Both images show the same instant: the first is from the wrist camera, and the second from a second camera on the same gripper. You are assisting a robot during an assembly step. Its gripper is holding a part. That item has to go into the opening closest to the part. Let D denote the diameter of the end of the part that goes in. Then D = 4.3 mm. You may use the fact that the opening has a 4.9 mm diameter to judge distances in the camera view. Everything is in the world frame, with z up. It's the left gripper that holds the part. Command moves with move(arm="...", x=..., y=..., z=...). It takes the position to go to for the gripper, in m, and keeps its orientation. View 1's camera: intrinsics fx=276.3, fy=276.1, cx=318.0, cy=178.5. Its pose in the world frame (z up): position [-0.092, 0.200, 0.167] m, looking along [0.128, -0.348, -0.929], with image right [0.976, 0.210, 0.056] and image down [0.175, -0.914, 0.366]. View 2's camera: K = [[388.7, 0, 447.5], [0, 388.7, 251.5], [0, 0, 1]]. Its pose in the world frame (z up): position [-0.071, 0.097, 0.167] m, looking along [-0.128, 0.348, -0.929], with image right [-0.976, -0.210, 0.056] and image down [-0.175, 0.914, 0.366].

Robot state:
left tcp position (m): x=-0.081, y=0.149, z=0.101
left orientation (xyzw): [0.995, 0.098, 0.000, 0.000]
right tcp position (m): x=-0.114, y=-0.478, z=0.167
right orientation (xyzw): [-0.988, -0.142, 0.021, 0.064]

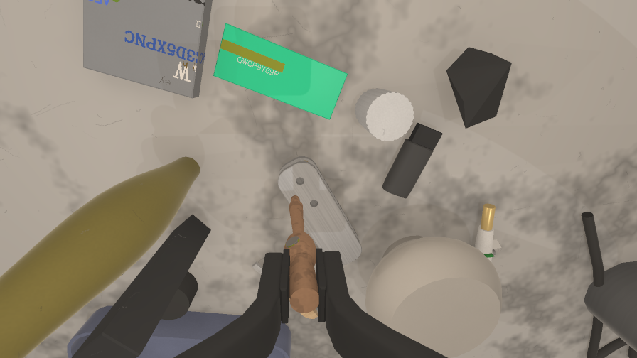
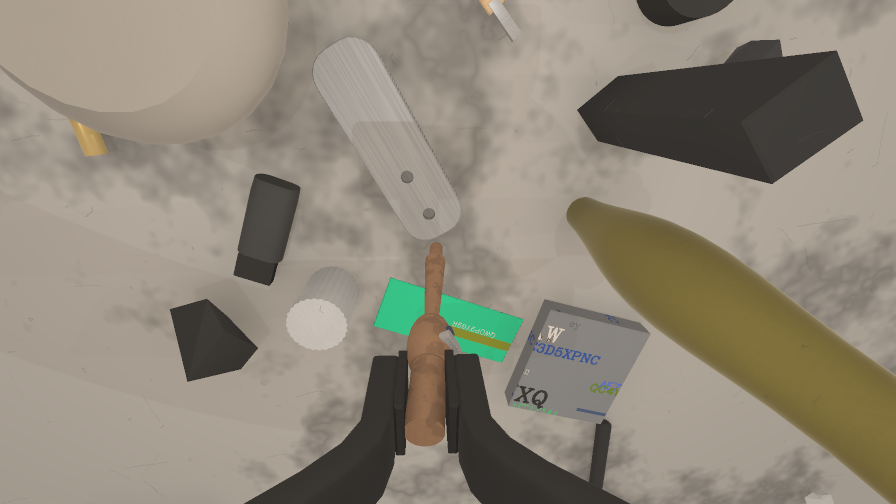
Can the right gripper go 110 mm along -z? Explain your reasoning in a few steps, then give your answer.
Now at x=-0.114, y=-0.478, z=0.167
Move by x=0.000, y=0.000, z=-0.110
x: -0.114 + 0.000 = -0.114
y: -0.478 + 0.000 = -0.478
z: 0.167 - 0.110 = 0.057
So: move(arm="right", x=-0.114, y=-0.478, z=0.057)
